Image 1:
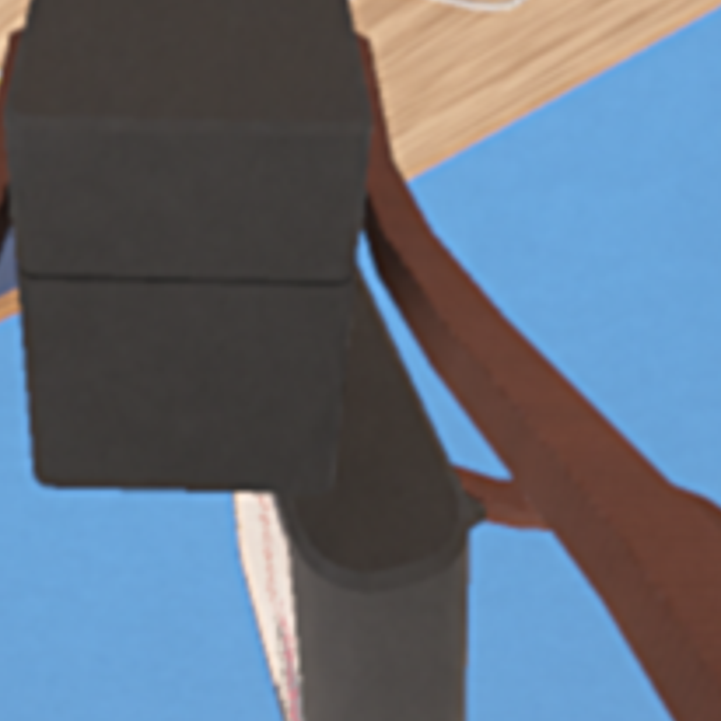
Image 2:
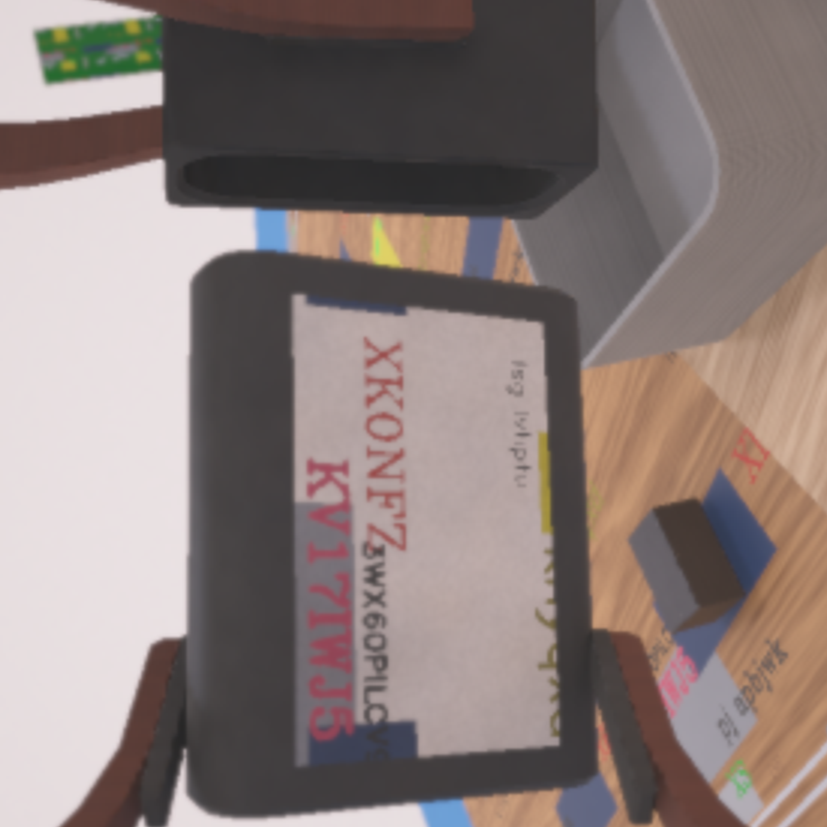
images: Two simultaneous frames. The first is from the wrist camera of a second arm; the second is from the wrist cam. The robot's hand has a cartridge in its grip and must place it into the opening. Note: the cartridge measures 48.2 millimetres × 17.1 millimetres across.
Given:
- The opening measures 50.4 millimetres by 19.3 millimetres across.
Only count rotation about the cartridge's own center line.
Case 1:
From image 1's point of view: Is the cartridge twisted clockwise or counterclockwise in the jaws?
counterclockwise
